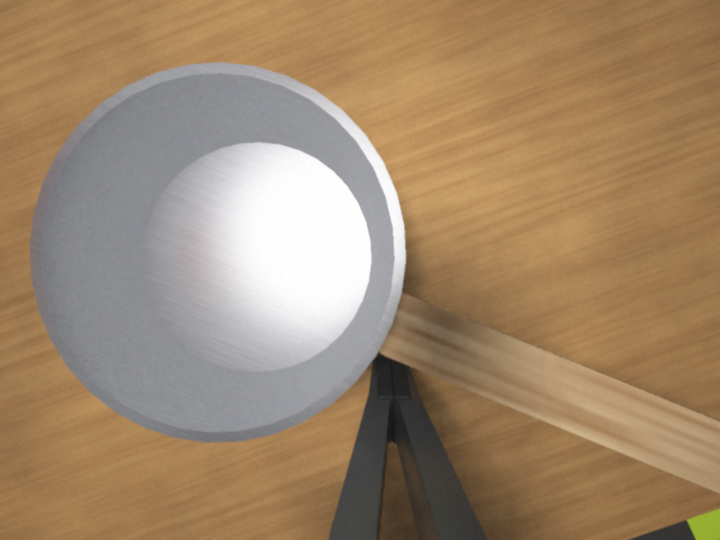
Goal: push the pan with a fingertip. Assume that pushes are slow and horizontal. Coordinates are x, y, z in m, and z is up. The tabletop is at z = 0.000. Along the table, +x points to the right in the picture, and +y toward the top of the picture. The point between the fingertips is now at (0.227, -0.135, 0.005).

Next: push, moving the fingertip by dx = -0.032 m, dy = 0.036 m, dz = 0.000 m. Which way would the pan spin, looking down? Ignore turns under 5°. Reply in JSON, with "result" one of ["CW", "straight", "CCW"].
{"result": "straight"}

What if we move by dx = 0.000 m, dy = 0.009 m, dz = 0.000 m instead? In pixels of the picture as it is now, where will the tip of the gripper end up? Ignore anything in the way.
(389, 357)

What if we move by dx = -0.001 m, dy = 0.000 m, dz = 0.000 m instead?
(387, 378)

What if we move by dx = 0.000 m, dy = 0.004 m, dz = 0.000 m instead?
(389, 368)
